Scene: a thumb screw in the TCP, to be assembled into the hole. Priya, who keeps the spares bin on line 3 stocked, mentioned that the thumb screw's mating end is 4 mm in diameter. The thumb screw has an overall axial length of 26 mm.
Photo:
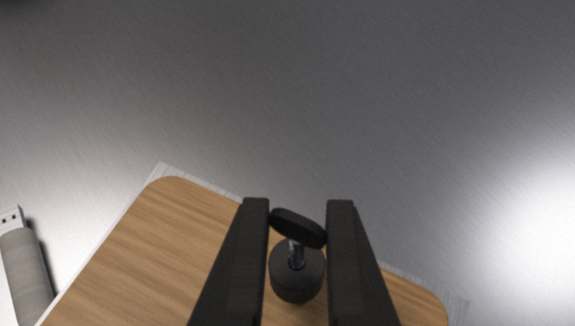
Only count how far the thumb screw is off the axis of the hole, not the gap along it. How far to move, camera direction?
3 mm away from the camera.
